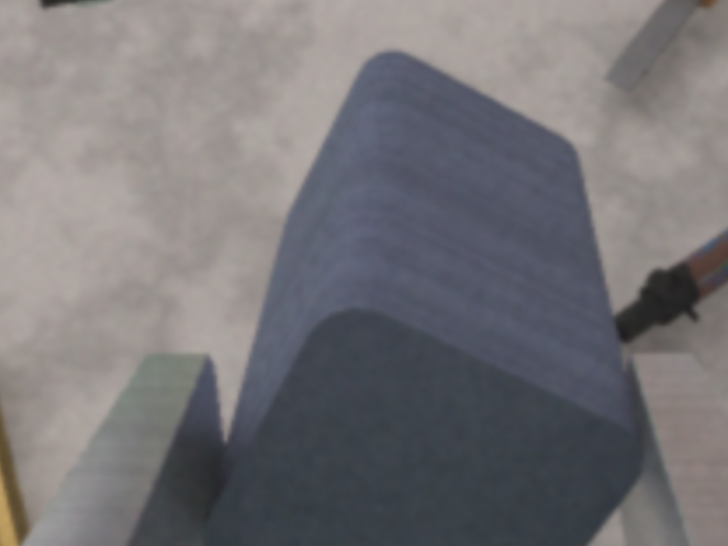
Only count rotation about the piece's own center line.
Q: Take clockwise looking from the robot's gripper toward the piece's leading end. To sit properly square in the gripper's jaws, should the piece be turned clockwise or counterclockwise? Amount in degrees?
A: counterclockwise, 29°
